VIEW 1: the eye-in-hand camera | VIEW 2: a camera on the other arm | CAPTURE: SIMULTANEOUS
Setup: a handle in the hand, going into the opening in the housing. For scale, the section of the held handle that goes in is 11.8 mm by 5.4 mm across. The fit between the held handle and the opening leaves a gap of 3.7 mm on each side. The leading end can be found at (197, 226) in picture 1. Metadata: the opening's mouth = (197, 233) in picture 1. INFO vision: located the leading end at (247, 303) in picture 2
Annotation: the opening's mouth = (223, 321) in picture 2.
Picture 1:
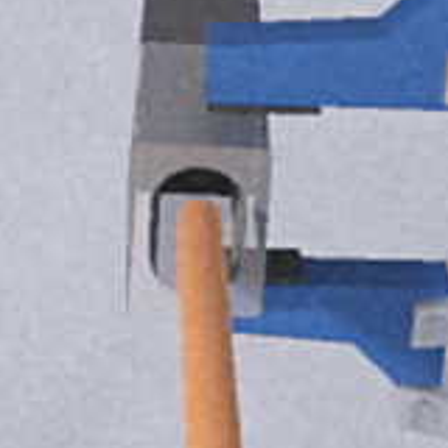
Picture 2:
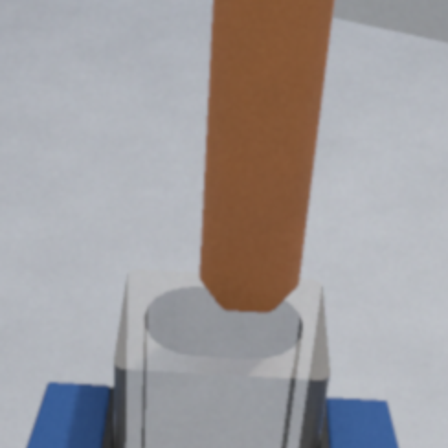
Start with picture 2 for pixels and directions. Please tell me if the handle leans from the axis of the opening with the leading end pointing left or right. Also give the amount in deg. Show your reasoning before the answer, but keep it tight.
Leading end at (247, 303)
30 mm back along its center line: (266, 84)
If it were straight, that would be at (268, 79)
The difference has a component of 1.5 px left
At about 9.7 px/mm, that's 1.5 / 9.7 = 0.2 mm
Its tail end leans asin(0.2 / 30) = 0° that way
Answer: 0°
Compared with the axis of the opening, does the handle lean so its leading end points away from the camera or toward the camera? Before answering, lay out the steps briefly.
If it were straight, the handle would be seen about 50° from end-on
It's seen about 48° from end-on
Its tail end leans 50 - 48 = 2° toward the camera, so its leading end points away from the camera
Answer: away
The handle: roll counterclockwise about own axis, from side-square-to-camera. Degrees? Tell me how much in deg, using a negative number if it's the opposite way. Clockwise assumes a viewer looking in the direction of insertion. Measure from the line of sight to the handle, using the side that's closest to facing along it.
3
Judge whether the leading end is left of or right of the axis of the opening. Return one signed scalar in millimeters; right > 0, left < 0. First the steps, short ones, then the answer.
Leading end at (247, 303), opening at (223, 321)
Gap along the axis ≈ 3.1 mm
Pushed straight in, it lands at (245, 322)
Its miss has a component of 21.6 px right
Scale that way ≈ 8.24 px/mm
Offset = 21.6 / 8.24 = 2.6 mm
Answer: 2.6
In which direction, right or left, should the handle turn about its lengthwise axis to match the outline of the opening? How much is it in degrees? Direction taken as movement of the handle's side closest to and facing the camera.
0°
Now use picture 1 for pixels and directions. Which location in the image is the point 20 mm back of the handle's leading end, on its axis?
(203, 303)
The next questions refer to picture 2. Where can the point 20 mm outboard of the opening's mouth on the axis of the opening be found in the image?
(234, 183)
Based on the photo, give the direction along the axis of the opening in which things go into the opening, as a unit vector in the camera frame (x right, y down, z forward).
[-0.07, 0.82, 0.57]
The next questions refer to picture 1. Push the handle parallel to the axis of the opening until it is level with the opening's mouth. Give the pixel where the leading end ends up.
(197, 215)
